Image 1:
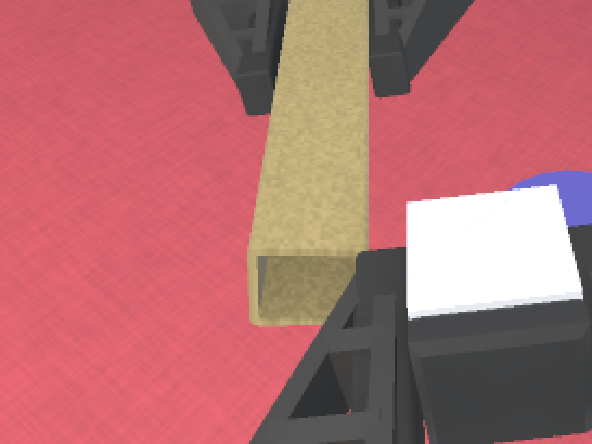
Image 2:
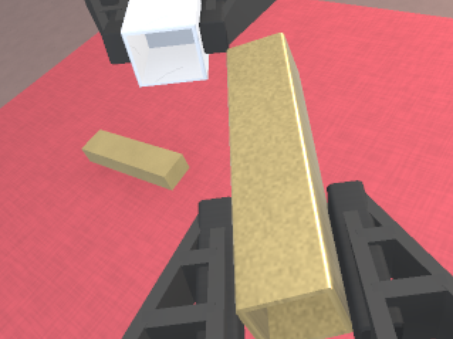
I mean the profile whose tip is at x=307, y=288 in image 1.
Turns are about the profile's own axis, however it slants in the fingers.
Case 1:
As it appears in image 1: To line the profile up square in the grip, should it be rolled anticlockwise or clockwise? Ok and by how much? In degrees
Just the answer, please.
Anticlockwise, 13°
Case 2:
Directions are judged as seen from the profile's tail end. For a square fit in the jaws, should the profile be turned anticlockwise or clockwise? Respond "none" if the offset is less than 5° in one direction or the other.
Clockwise
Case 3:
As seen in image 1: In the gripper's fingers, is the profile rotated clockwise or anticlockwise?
Clockwise
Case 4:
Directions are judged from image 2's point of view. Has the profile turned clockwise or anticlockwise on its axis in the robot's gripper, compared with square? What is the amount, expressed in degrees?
Anticlockwise, 13°
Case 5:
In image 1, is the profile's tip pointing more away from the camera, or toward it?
Toward
